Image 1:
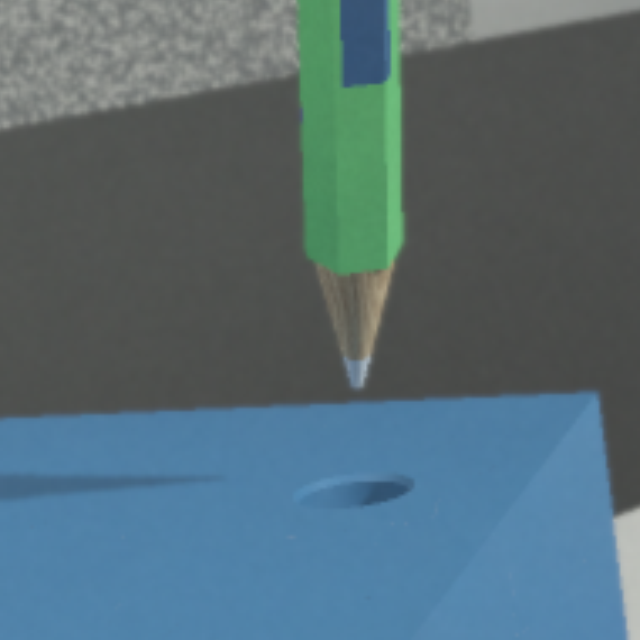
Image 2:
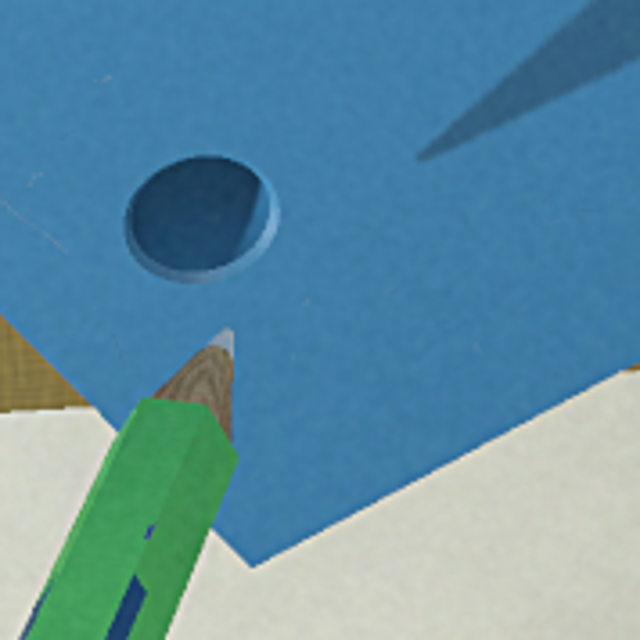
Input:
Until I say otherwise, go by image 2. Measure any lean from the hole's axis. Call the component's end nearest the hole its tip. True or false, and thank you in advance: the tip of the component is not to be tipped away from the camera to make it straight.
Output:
True

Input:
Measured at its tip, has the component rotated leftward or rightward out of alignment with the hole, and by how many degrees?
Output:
Rightward, 18.6°

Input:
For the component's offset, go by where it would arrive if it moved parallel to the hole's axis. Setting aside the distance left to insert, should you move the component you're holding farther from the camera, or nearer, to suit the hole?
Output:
Nearer

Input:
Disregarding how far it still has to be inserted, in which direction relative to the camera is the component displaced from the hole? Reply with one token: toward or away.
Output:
away

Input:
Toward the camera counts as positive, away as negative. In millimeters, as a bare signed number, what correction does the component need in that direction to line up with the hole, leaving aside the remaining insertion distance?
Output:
3.1
